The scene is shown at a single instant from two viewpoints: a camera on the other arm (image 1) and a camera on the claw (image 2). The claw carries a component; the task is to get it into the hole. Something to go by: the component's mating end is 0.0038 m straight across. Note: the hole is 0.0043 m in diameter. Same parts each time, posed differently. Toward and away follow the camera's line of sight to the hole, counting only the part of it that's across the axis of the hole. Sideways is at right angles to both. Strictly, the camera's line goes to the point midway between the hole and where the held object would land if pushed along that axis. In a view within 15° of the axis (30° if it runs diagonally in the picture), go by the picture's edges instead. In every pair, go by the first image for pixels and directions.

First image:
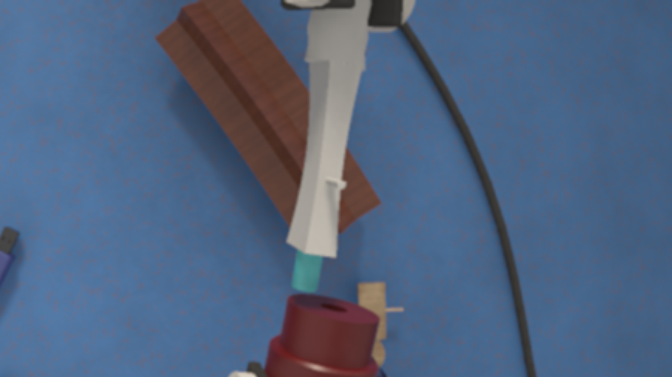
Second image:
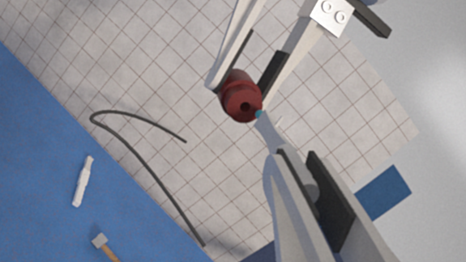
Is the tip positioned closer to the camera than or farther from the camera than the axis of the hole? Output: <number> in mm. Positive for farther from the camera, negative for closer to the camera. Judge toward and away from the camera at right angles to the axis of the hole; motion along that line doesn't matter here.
-3
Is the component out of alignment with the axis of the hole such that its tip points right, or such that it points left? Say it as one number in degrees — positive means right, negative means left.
0
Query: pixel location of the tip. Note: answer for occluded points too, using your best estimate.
(303, 288)
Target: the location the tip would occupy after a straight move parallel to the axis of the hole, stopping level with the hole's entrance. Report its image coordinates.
(300, 305)
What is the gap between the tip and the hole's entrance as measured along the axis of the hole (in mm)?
3 mm

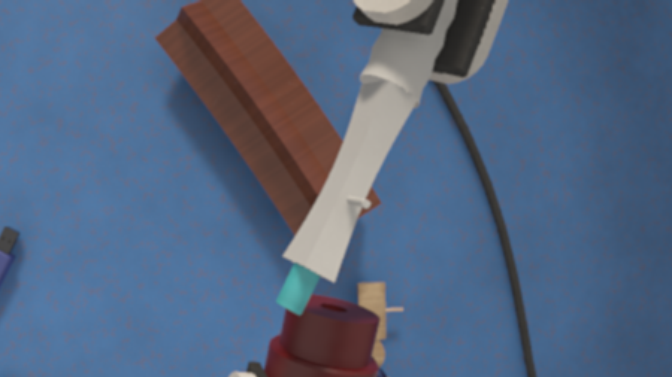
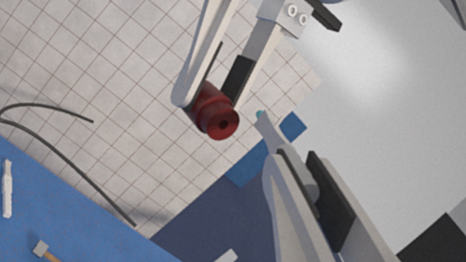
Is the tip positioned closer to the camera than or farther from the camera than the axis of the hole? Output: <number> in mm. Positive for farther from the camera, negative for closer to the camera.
-14
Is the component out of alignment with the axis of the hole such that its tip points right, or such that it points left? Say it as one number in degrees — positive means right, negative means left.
-16
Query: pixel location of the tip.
(288, 308)
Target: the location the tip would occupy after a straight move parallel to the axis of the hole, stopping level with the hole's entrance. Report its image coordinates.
(285, 321)
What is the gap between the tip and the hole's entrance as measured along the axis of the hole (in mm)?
2 mm
